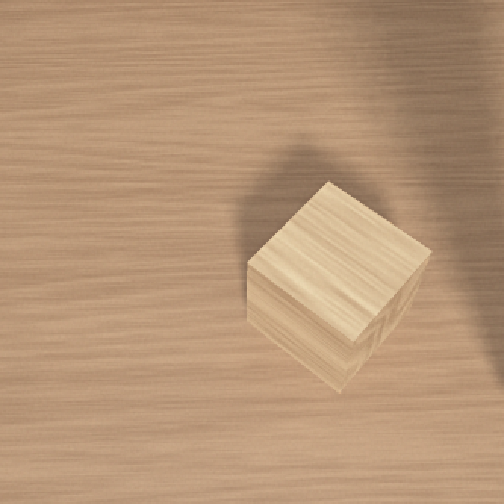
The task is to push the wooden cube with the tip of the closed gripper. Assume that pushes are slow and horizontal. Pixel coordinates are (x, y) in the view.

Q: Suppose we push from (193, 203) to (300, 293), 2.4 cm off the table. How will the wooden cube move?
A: It slides, and turns counterclockwise by about 25° (seen from above).
